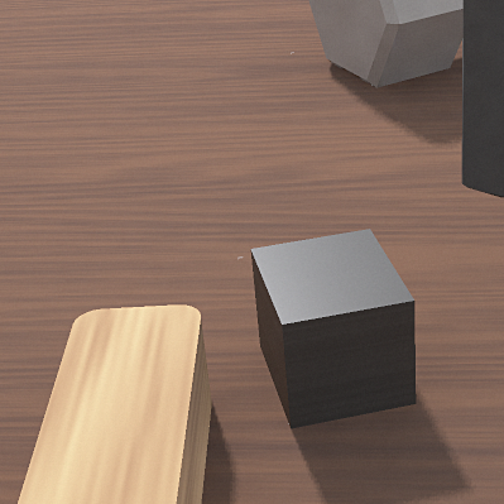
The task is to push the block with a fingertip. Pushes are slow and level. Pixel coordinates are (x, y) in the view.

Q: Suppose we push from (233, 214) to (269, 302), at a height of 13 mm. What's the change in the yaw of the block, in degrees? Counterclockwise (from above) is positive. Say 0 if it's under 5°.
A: 25

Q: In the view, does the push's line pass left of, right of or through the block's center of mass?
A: Left of it

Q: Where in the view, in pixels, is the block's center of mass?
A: (331, 325)

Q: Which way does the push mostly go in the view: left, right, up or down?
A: down
